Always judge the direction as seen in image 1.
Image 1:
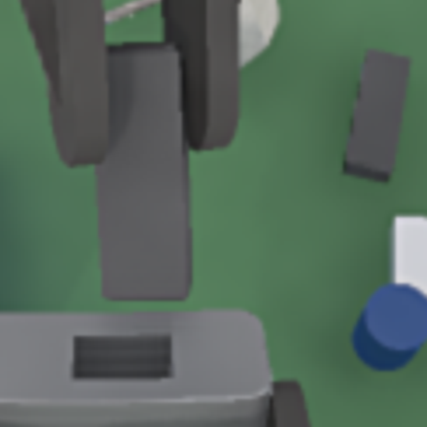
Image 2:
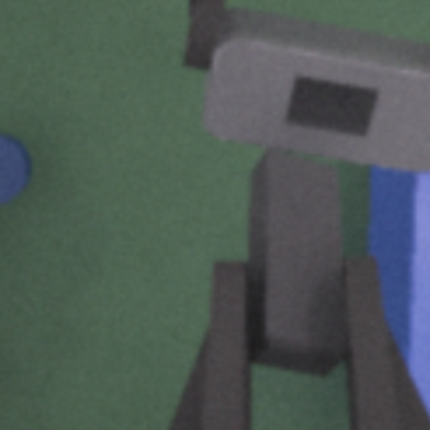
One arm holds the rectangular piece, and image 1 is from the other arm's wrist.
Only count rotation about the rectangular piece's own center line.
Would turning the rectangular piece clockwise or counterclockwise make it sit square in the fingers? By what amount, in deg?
26° counterclockwise
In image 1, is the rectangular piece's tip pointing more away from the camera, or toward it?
Away
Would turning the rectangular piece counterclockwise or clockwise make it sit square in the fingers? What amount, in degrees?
26° counterclockwise
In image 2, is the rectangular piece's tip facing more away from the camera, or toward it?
Away
